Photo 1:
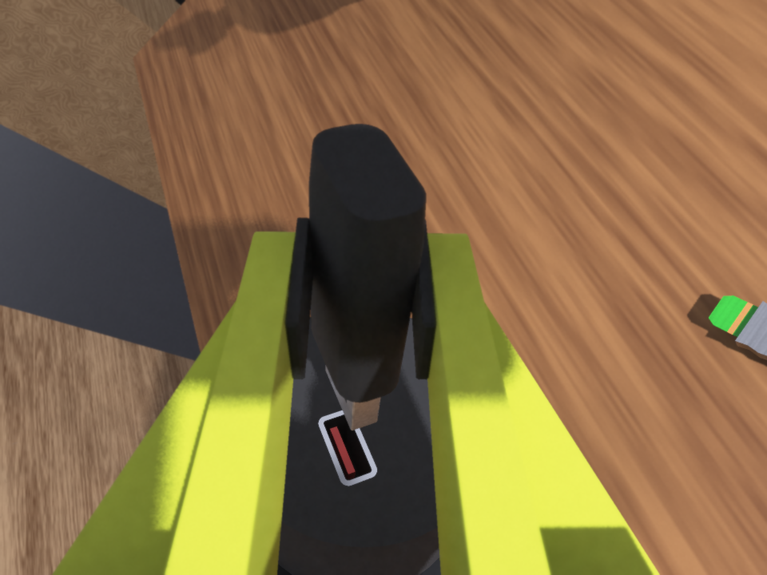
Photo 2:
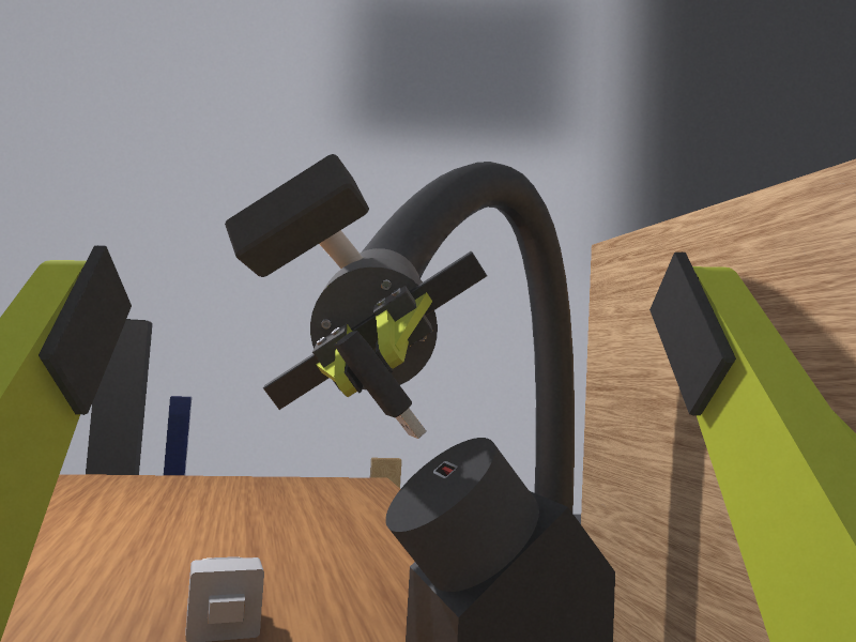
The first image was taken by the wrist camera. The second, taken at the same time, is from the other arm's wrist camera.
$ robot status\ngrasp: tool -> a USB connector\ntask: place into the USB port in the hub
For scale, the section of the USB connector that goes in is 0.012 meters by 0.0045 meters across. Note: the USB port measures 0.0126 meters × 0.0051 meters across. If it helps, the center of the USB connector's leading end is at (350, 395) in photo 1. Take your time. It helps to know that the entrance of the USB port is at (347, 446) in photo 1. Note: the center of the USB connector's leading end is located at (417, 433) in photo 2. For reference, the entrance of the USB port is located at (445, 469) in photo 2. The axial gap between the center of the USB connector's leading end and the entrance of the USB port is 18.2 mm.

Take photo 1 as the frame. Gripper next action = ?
It's lined up and straight, so push it straight in.
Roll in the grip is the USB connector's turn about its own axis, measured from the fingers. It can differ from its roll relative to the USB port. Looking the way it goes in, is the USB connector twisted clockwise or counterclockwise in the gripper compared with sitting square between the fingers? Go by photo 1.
It's twisted counterclockwise in the gripper.
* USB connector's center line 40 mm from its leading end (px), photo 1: (364, 212)
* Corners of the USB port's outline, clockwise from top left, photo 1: (322, 421), (347, 413), (372, 471), (346, 481)
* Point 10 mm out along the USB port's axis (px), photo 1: (349, 419)
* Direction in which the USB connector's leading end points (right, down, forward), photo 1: [-0.08, 0.65, 0.76]
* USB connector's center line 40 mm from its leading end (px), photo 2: (355, 351)
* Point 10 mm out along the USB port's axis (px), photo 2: (430, 449)
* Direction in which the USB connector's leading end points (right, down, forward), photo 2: [0.59, 0.80, 0.15]
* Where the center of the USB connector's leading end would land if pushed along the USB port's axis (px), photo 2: (445, 469)
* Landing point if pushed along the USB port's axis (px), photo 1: (346, 446)
